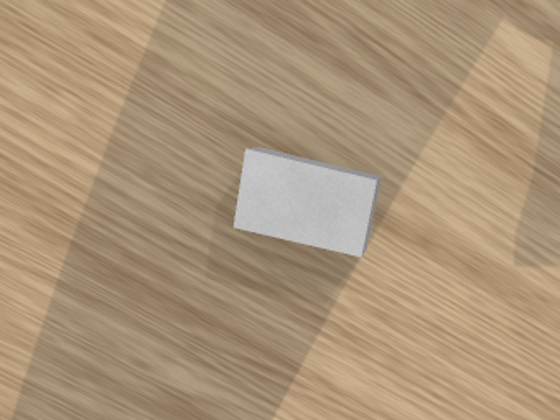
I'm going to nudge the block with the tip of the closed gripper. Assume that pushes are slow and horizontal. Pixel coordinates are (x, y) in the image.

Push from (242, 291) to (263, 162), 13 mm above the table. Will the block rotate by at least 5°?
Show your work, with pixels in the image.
In the image, it goes mostly up.
The center of mass is at (309, 201).
The push's line passes left of the center of mass.
Pushing up, left of the center of mass, turns it clockwise.
Answer: Yes.
